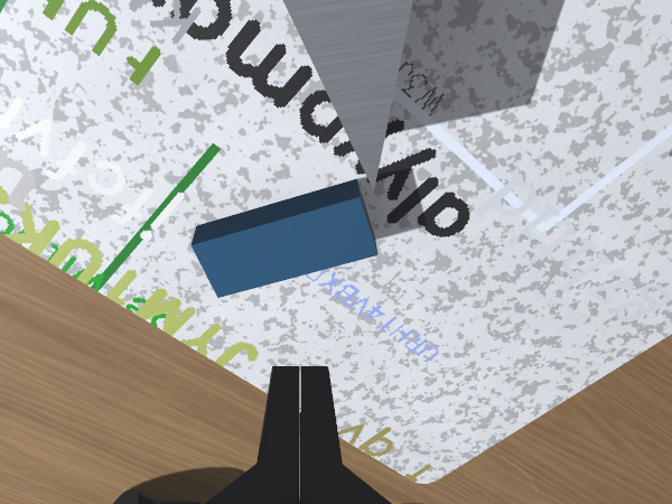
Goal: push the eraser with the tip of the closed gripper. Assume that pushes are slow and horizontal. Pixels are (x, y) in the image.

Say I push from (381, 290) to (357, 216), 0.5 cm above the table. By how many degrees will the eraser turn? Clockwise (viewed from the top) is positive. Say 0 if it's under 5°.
-31
